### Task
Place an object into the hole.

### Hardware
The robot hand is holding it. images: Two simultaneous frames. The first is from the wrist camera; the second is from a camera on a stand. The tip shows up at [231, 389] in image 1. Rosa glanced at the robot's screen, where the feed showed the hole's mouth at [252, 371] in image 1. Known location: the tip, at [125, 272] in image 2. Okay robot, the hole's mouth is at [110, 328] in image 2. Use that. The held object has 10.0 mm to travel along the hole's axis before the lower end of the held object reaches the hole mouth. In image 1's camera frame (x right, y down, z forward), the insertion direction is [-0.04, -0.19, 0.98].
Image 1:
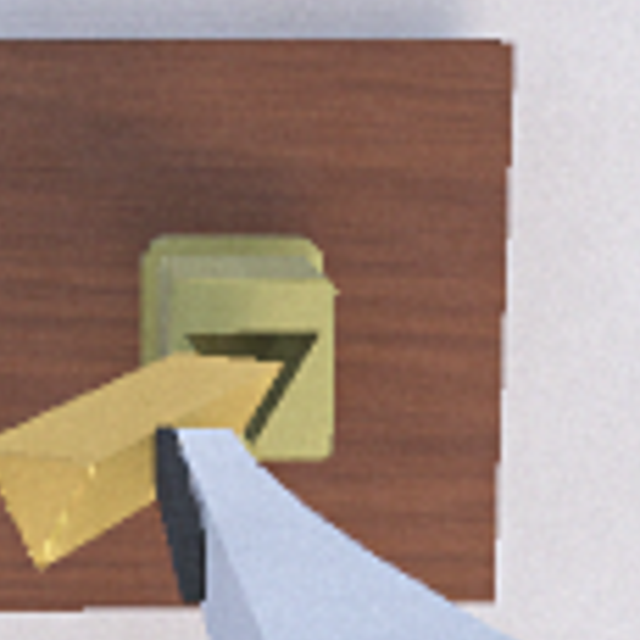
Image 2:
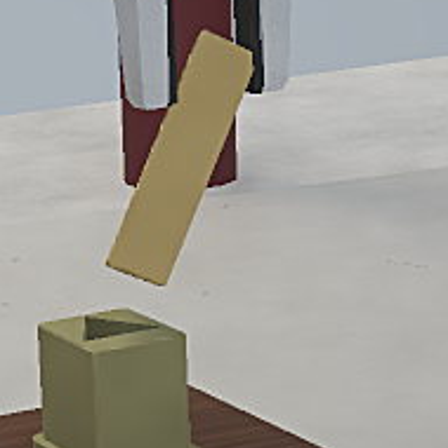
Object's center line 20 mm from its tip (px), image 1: [156, 429]
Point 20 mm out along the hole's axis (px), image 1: [273, 405]
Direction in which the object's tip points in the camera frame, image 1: [0.45, -0.21, 0.87]
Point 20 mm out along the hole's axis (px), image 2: [105, 223]
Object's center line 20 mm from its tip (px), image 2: [166, 172]
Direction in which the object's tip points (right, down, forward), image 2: [-0.38, 0.93, -0.01]
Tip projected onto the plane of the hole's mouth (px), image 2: [127, 324]
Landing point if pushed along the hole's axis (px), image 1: [222, 373]
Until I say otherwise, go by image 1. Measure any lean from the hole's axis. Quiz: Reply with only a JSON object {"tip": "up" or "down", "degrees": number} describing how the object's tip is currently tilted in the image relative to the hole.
{"tip": "up", "degrees": 2}
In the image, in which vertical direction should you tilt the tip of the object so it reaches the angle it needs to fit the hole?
Down
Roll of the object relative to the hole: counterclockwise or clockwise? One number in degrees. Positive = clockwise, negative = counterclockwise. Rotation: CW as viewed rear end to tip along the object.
0
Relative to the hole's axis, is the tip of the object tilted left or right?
Right
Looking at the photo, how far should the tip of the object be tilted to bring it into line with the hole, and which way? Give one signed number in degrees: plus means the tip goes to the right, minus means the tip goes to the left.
-29°
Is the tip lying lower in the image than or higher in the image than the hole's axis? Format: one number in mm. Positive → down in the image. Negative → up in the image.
0.2
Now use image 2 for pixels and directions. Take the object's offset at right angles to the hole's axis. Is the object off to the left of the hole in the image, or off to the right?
It's off to the right.
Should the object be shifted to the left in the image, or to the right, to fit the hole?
It should be shifted to the left.
